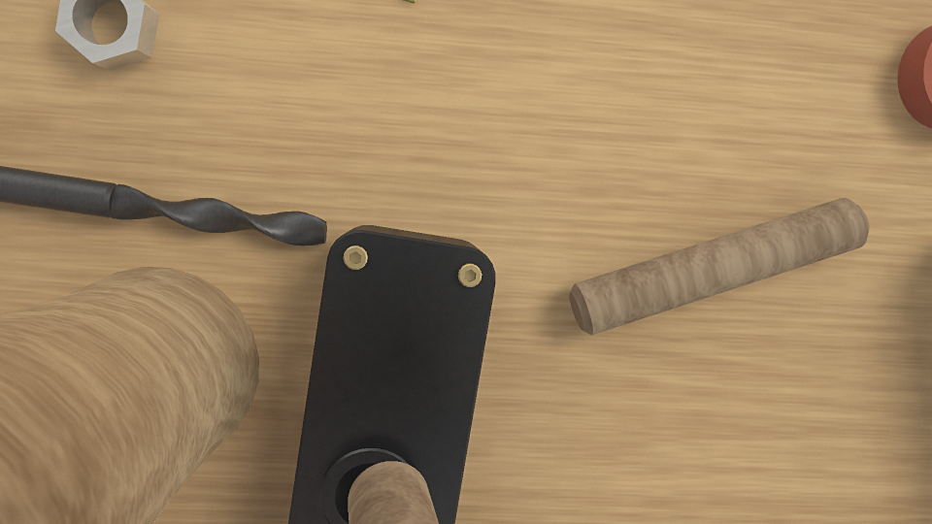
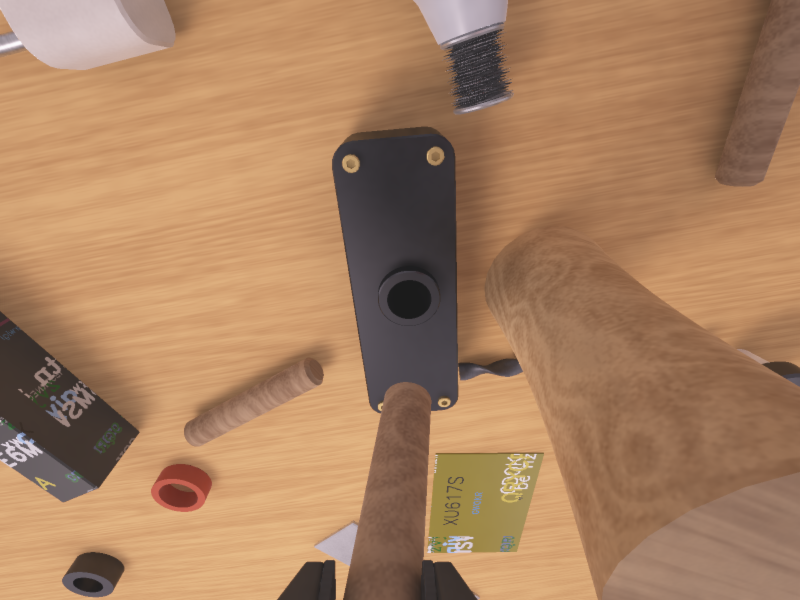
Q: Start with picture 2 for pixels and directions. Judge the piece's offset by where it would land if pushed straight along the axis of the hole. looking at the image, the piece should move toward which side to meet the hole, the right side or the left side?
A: the right side
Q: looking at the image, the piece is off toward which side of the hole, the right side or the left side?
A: the left side
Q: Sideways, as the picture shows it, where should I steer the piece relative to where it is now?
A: Further right
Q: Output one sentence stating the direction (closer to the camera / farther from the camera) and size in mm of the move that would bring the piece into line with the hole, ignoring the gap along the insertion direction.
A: Move it 13.7 mm closer to the camera.
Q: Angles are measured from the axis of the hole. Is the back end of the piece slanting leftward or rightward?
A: It slants leftward.
